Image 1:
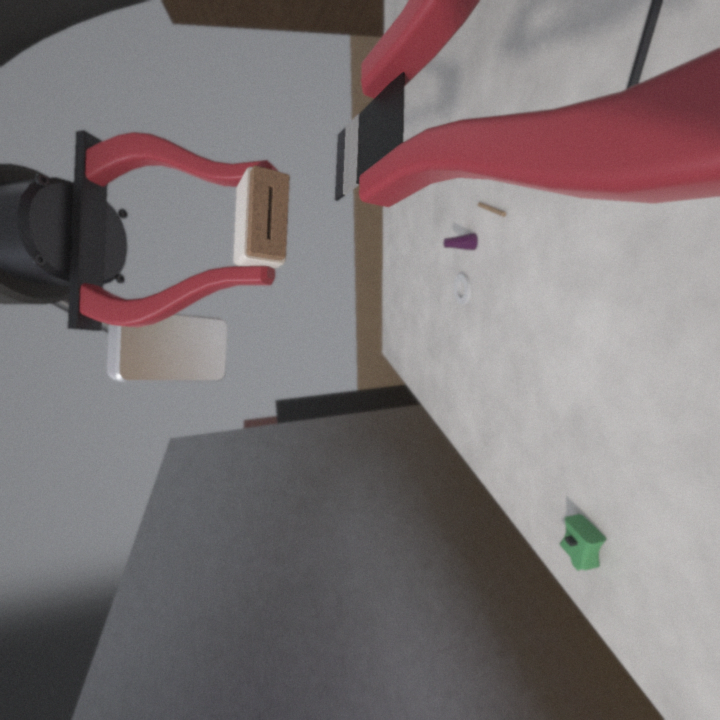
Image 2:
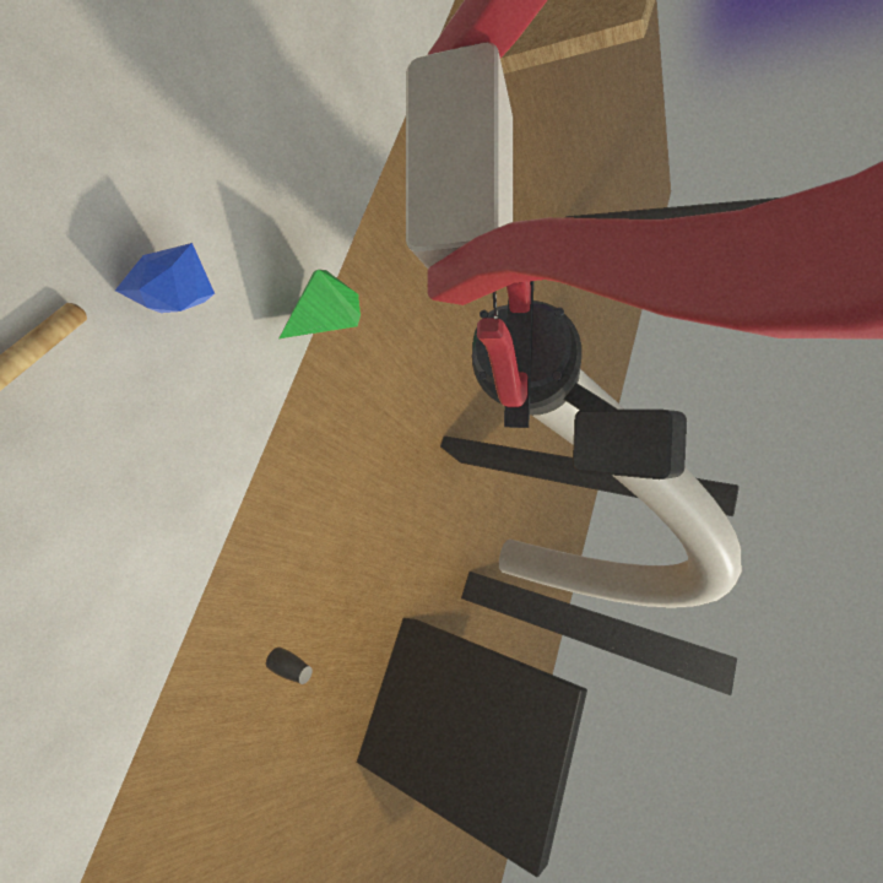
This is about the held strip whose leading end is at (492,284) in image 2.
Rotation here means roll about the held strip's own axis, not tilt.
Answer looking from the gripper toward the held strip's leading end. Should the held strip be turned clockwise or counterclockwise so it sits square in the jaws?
Counterclockwise
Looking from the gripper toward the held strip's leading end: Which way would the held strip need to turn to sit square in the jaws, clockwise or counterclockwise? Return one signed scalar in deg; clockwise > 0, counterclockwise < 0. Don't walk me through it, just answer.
-6
